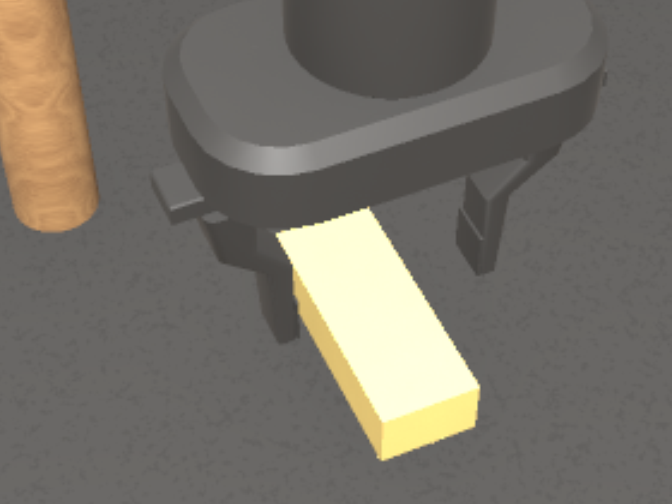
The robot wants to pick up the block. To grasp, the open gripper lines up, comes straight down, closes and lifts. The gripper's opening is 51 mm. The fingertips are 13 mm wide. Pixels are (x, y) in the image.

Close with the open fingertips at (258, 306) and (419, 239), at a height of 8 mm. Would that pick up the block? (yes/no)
yes
